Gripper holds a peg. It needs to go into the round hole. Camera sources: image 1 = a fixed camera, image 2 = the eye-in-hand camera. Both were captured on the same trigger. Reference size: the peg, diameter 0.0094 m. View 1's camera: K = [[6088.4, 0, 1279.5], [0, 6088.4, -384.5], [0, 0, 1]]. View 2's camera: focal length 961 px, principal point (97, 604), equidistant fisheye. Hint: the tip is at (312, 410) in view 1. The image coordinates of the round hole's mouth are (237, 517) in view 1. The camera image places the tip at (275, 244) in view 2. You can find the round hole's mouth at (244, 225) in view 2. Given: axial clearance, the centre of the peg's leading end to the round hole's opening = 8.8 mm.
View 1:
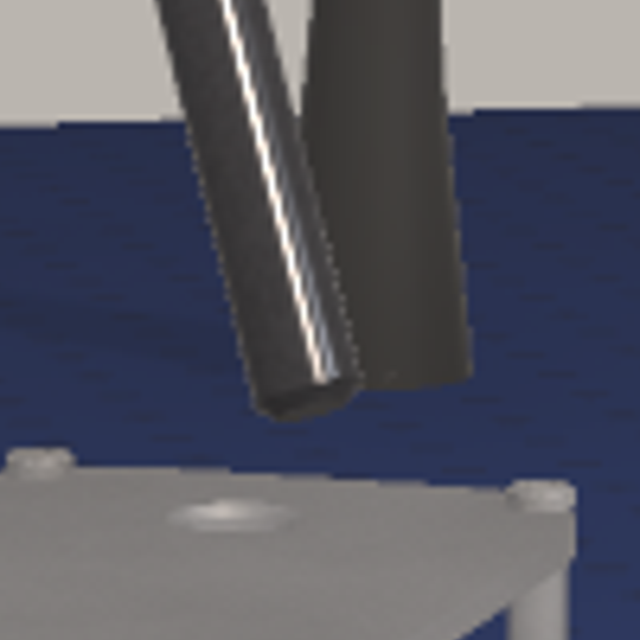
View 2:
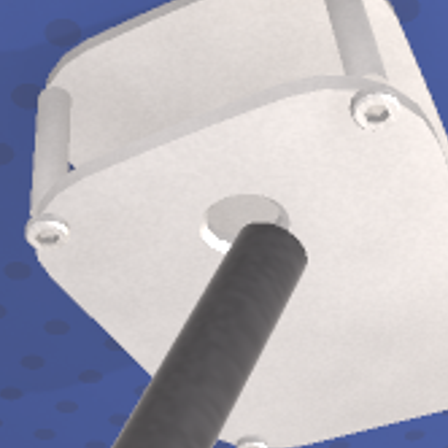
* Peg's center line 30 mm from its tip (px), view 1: (230, 81)
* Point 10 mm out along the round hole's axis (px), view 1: (239, 401)
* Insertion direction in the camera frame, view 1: [-0.03, 1.00, 0.06]
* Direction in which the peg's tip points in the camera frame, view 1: [0.28, 0.92, -0.27]
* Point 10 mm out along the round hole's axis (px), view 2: (250, 281)
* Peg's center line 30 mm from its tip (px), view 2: (178, 419)
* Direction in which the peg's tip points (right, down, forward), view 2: [0.45, -0.83, 0.35]
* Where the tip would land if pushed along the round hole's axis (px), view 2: (268, 195)
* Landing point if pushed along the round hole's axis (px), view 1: (310, 512)
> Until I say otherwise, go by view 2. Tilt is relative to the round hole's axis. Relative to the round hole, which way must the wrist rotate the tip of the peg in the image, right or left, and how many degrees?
Left, 25 degrees
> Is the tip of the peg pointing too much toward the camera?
No
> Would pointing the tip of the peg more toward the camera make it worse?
No
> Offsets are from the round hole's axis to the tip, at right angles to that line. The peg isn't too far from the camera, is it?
No, it isn't.
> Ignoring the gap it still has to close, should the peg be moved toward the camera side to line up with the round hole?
No
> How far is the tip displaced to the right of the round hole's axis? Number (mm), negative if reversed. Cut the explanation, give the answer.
3.7
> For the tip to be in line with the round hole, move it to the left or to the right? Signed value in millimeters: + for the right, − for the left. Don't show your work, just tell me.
-3.7
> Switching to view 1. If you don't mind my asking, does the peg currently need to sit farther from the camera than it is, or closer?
closer
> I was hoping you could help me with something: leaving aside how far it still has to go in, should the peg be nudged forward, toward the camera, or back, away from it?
forward
